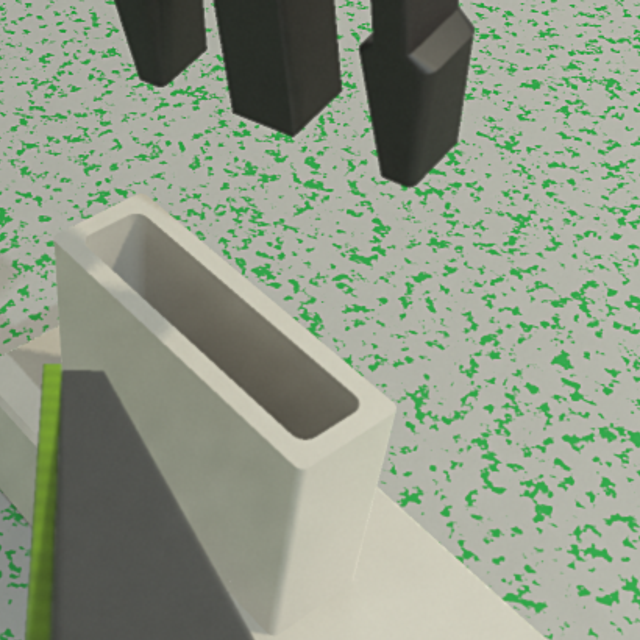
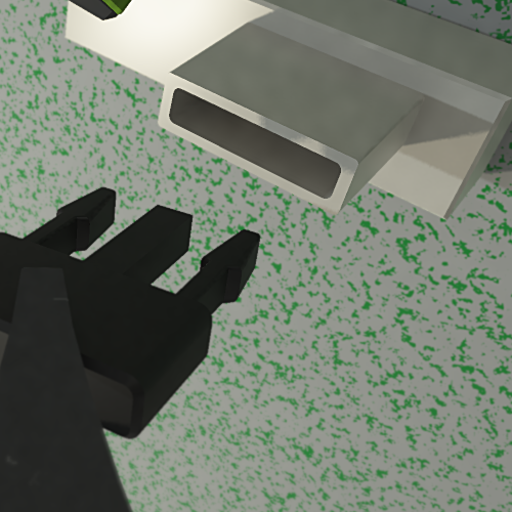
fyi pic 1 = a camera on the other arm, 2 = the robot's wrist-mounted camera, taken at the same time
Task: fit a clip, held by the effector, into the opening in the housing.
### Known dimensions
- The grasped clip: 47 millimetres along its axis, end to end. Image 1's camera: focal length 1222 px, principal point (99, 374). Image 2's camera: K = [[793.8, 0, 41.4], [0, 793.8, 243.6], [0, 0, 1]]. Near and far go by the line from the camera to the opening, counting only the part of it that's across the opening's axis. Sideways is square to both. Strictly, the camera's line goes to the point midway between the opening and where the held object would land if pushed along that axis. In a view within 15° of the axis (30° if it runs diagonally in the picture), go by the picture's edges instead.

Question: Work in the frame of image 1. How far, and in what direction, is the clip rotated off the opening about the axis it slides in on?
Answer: 10 degrees counterclockwise
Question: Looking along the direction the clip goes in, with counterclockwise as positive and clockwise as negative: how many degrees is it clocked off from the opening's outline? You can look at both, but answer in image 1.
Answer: 10°
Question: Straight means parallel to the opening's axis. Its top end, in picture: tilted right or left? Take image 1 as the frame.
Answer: left
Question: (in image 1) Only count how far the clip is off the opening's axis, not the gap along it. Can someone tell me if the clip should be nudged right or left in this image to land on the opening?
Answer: It should be nudged left.
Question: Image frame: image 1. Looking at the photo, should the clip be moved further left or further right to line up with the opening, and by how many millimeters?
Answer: Further left, 5 mm
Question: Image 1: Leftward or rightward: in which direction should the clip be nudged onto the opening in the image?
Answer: Leftward
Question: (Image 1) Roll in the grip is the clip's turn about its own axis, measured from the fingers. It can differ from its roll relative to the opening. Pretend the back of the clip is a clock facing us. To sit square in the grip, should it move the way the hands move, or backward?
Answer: It should move the way the hands move, 6°.
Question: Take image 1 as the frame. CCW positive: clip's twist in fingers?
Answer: +6°
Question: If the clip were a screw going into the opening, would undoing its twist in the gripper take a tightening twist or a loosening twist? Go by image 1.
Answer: It would take a tightening twist of 6 degrees.
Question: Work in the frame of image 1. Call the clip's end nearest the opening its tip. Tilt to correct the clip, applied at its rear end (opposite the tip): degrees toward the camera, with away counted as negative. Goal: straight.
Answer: -4°
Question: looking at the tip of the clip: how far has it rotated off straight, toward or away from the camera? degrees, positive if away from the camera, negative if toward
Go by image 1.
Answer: +4°
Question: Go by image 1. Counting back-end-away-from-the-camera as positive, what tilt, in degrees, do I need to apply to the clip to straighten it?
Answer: 4 degrees
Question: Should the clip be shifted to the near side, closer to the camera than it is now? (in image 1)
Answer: Yes
